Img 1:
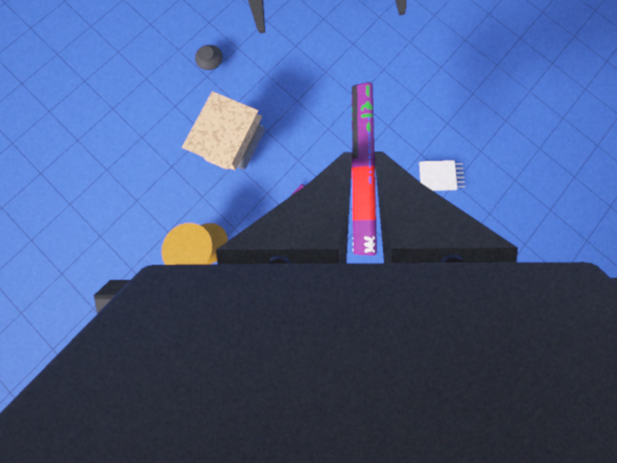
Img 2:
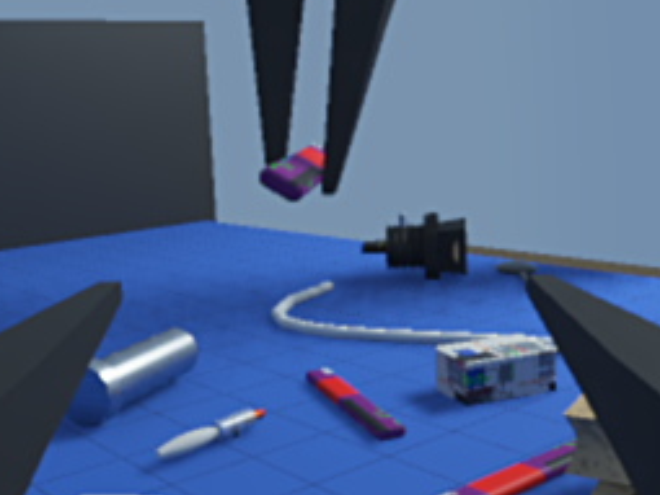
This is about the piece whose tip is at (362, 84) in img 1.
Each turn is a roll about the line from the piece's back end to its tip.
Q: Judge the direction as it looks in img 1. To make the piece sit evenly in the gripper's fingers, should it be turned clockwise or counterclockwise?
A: clockwise

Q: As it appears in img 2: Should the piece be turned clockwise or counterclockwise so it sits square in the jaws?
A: counterclockwise
